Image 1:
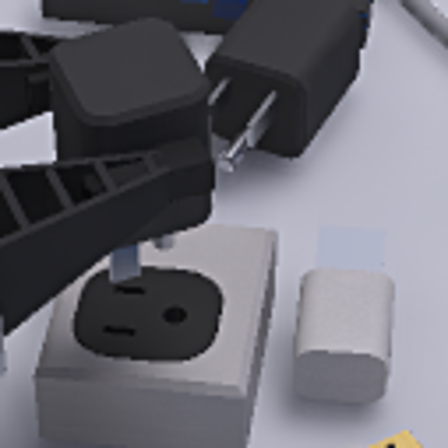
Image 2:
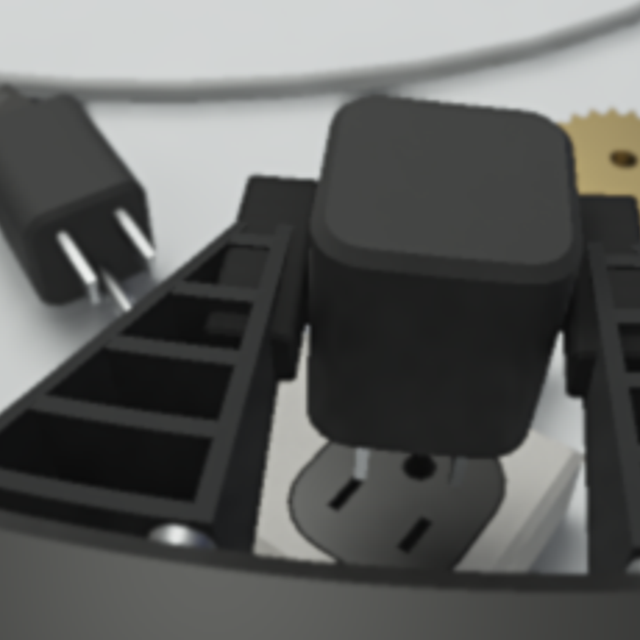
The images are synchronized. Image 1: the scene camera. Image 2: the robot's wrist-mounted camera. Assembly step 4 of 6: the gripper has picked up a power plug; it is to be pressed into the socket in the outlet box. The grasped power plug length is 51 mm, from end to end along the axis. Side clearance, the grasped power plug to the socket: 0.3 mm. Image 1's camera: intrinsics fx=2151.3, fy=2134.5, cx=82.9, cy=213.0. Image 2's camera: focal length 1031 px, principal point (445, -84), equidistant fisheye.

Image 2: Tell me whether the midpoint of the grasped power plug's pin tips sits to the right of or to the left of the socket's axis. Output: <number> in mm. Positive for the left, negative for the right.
-1.1
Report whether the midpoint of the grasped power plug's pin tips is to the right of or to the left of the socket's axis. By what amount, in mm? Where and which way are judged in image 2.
Right, 1.1 mm
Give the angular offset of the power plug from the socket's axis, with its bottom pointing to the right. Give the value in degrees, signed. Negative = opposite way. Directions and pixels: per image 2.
-2
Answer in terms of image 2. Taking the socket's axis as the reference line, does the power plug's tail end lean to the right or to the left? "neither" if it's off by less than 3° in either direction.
neither
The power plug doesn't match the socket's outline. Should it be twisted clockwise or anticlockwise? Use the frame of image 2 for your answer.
clockwise
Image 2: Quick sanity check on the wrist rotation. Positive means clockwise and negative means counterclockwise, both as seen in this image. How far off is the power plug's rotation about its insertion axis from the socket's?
-30°
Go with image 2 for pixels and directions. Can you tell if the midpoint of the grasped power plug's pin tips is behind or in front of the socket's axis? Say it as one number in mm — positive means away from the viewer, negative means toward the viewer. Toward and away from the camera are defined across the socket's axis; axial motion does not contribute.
-2.1
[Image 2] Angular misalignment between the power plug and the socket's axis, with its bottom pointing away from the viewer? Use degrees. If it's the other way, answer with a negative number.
1
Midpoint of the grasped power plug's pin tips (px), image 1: (137, 251)
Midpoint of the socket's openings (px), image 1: (148, 312)
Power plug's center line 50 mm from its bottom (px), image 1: (127, 70)
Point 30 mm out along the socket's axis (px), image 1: (143, 210)
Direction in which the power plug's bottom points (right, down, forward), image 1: [0.06, 0.72, 0.70]
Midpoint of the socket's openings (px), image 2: (398, 491)
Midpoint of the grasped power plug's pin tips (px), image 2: (411, 435)
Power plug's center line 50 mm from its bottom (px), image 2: (450, 182)
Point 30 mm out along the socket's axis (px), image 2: (407, 381)
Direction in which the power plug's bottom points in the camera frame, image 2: [-0.11, 0.87, 0.48]
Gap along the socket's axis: 19.9 mm
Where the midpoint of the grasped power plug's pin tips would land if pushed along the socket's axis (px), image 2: (404, 503)
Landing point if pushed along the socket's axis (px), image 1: (141, 318)
